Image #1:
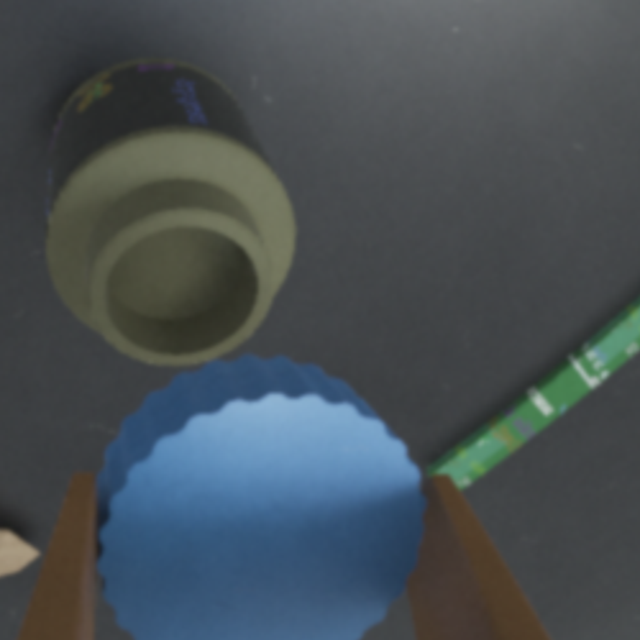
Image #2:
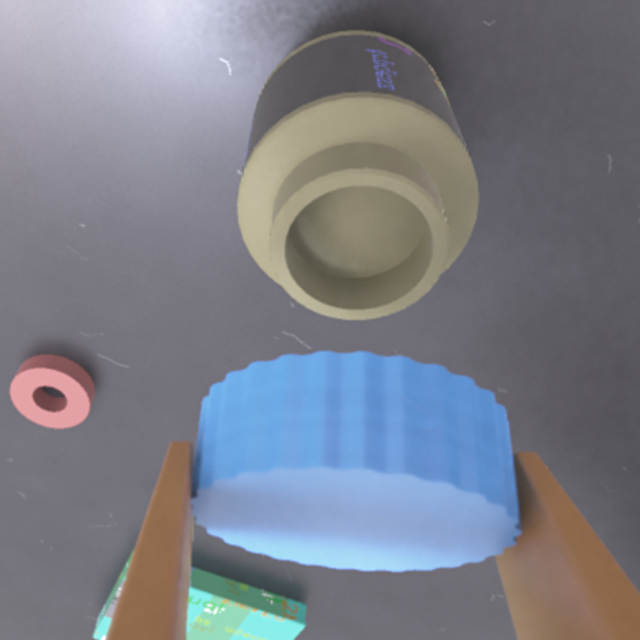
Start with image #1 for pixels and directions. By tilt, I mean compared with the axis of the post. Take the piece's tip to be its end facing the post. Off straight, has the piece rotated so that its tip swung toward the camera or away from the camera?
Away from the camera
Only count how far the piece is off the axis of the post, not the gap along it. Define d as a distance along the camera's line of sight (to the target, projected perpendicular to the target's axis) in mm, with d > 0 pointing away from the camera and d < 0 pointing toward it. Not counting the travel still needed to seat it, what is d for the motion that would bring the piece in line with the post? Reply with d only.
-1.8
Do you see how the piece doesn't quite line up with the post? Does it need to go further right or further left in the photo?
It needs to go further left.
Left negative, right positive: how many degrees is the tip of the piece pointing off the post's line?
-5°
